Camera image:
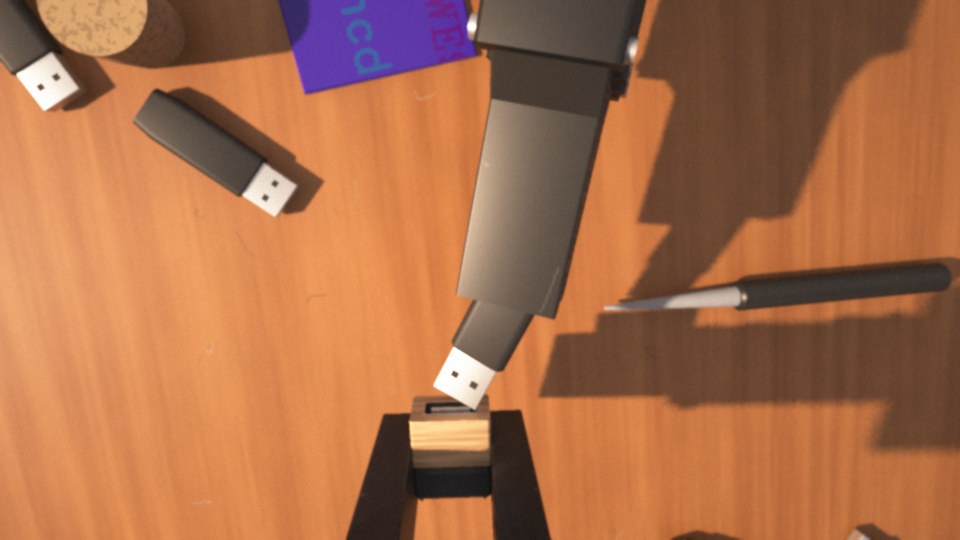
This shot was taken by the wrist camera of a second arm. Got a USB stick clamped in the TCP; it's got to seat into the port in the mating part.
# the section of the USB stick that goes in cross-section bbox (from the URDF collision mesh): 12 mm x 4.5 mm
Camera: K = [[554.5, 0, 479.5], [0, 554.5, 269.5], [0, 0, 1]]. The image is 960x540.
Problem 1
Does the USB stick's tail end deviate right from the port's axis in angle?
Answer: yes
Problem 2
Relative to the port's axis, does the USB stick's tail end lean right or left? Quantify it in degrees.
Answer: right, 28 degrees
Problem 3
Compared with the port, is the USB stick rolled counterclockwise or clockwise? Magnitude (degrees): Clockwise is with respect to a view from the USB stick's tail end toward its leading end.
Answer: clockwise, 16 degrees
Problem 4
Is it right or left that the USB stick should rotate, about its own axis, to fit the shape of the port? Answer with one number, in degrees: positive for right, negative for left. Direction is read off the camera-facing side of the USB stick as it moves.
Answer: 16
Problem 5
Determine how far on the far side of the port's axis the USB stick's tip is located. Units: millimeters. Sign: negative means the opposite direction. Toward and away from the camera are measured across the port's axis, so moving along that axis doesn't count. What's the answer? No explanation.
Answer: 1
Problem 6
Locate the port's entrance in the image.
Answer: (450, 407)
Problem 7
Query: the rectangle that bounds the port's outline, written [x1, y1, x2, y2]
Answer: [424, 401, 476, 414]
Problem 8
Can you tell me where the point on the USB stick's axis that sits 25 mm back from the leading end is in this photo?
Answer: (501, 310)
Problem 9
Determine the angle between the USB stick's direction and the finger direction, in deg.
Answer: 16 degrees
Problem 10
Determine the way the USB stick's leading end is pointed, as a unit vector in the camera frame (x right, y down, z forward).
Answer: [-0.44, 0.86, 0.26]
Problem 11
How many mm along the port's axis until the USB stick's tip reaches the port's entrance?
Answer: 3 mm
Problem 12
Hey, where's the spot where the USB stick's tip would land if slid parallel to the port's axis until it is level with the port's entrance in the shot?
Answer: (456, 405)
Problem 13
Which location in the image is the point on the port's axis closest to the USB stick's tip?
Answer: (450, 397)
